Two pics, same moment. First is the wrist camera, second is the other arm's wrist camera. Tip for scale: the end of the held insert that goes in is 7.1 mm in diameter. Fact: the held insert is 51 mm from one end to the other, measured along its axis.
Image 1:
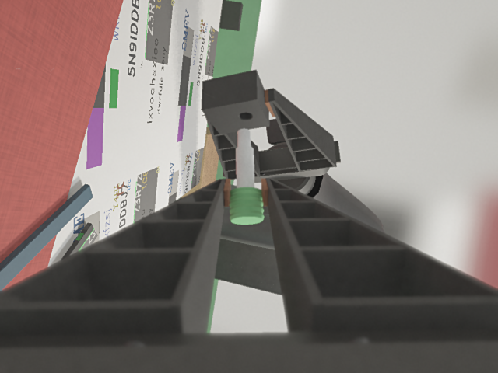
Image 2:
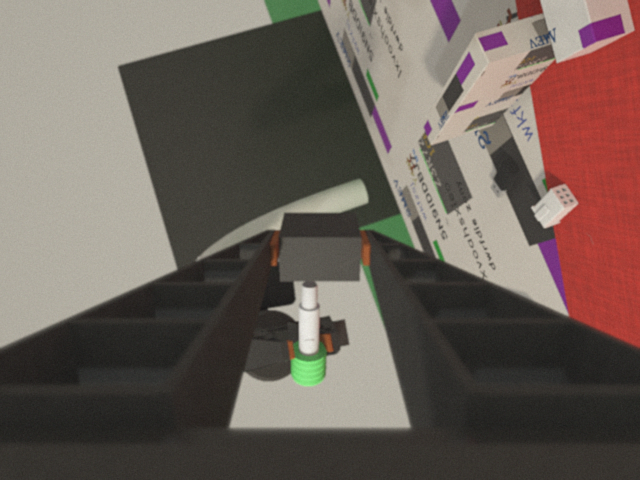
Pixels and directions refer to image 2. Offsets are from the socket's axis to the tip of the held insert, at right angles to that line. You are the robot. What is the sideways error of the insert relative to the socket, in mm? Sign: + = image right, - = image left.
+1 mm
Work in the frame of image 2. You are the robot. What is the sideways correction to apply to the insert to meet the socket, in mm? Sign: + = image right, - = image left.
-1 mm
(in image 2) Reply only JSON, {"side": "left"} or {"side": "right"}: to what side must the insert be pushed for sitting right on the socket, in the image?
{"side": "left"}
